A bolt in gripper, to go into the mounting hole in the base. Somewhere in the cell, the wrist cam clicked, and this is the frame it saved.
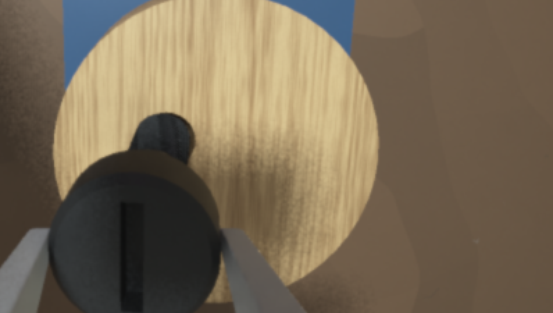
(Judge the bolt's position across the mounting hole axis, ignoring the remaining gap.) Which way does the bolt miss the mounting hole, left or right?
left
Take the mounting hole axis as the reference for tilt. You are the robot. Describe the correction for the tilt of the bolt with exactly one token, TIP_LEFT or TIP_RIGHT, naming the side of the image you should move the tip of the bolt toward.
TIP_LEFT
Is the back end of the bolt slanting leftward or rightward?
It slants leftward.
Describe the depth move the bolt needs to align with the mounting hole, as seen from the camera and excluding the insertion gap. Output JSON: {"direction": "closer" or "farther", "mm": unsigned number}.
{"direction": "farther", "mm": 1.7}
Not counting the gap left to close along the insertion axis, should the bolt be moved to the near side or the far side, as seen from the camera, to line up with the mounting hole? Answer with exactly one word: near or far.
far
